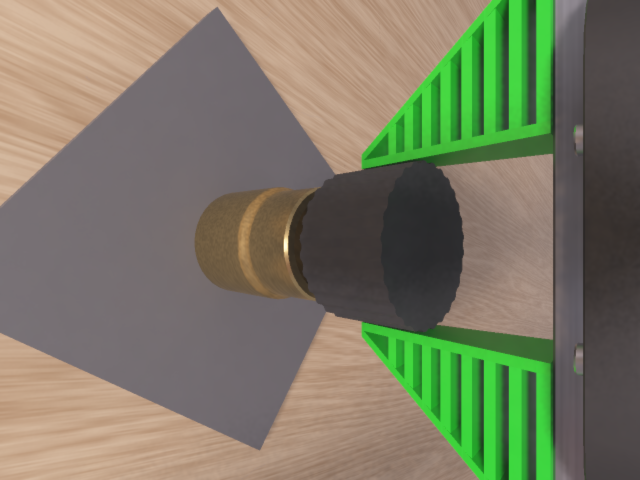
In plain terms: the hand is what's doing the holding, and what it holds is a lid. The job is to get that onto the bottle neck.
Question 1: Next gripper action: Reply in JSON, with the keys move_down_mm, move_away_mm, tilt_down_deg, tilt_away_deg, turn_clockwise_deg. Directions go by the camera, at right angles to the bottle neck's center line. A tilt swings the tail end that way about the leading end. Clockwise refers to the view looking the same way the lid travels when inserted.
{"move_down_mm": 0.0, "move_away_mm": 0.0, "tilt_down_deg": 1, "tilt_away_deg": 1, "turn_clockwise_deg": 0}

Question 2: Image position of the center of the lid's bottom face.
(351, 245)

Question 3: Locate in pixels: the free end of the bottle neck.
(328, 244)

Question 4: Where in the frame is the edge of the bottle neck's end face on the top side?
(330, 189)

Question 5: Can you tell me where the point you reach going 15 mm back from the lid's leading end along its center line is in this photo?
(397, 245)

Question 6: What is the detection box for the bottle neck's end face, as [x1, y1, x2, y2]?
[287, 189, 361, 299]

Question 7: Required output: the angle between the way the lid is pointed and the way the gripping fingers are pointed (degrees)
2

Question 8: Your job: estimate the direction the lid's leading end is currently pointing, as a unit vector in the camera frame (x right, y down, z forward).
[-0.72, 0.00, 0.69]

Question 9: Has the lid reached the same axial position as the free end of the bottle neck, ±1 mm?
No

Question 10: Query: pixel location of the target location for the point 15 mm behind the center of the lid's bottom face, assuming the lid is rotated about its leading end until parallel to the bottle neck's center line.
(397, 246)

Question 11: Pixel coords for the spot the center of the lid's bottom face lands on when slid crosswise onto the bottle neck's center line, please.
(351, 245)

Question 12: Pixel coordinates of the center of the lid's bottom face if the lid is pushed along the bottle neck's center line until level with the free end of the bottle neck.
(328, 244)

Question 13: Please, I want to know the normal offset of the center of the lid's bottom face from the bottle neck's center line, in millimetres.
0.0
